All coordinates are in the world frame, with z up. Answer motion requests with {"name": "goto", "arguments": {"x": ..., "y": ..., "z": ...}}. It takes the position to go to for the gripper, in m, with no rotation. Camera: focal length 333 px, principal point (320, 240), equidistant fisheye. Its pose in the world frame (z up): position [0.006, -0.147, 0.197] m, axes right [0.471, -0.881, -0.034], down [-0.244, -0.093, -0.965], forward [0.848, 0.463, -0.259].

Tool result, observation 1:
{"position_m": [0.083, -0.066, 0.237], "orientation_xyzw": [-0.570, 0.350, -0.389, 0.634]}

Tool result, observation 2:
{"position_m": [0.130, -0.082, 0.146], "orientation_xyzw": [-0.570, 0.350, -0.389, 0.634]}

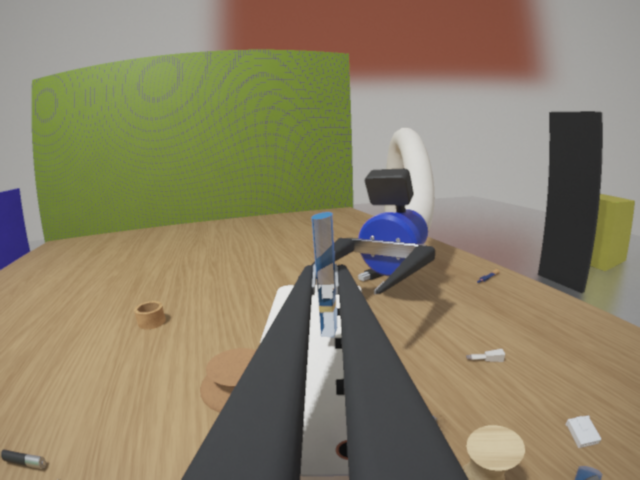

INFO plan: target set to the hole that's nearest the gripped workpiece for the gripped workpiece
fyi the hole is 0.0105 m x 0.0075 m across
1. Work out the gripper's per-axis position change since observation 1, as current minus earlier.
[0.047, -0.016, -0.091]
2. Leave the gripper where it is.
{"name": "goto", "arguments": {"x": 0.130, "y": -0.082, "z": 0.146}}
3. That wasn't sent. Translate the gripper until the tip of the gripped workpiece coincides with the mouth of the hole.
{"name": "goto", "arguments": {"x": 0.133, "y": -0.087, "z": 0.140}}
